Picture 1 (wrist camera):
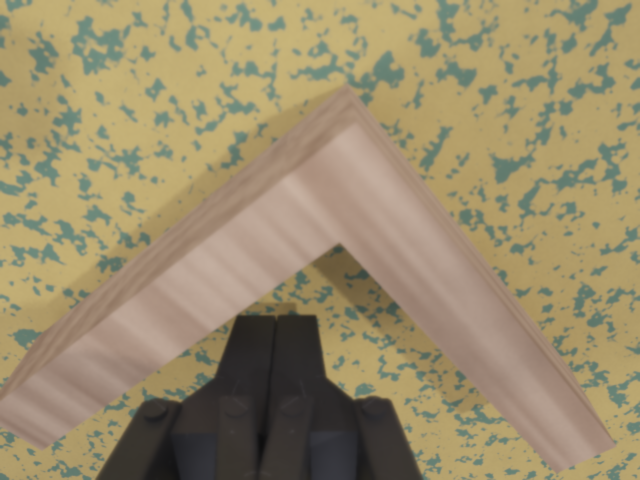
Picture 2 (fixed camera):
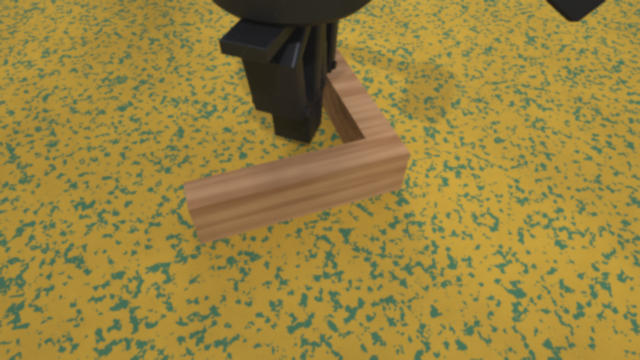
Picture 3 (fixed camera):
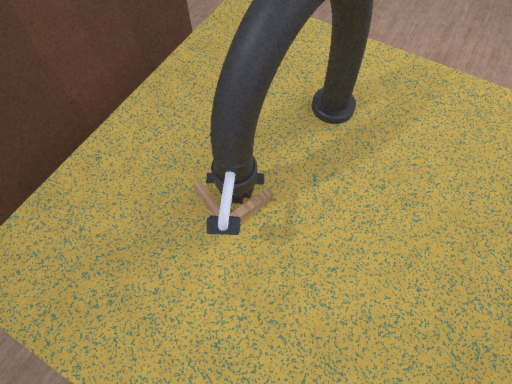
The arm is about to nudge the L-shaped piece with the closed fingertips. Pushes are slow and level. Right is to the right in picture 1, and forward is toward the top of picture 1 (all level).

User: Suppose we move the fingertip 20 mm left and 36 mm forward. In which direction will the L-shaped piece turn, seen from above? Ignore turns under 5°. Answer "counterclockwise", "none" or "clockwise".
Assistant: clockwise

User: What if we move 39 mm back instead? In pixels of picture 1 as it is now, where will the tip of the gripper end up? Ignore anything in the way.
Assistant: [283, 449]

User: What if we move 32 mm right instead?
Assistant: [407, 346]
